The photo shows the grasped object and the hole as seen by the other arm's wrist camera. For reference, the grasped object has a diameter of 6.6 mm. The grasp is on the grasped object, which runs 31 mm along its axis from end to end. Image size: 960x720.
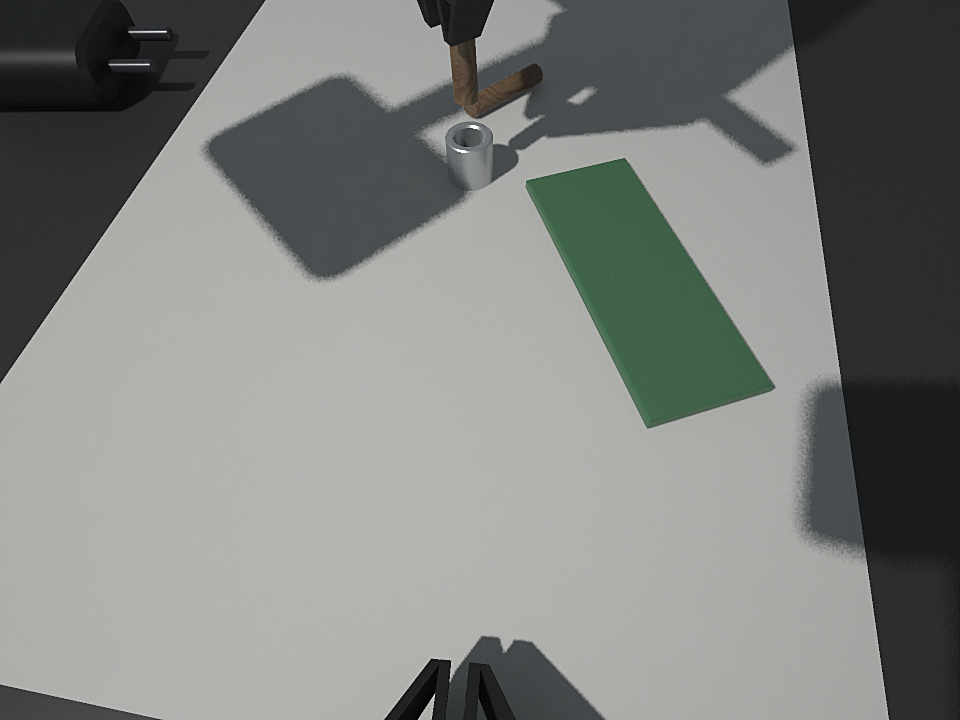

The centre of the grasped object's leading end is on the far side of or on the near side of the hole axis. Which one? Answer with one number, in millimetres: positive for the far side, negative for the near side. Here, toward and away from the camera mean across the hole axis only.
0.0
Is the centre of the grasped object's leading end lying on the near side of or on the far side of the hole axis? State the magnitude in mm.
0.0 mm
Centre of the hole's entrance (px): [468, 135]
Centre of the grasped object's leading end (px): [466, 101]
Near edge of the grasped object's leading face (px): [466, 106]
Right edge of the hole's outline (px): [484, 135]
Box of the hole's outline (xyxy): [453, 126, 484, 145]
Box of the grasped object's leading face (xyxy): [458, 96, 474, 106]
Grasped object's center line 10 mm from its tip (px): [464, 66]
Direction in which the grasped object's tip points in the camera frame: [0.03, 0.54, 0.84]
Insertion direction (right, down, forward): [0.01, 0.53, 0.85]
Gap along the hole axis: 10.8 mm
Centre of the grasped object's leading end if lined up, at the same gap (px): [467, 101]
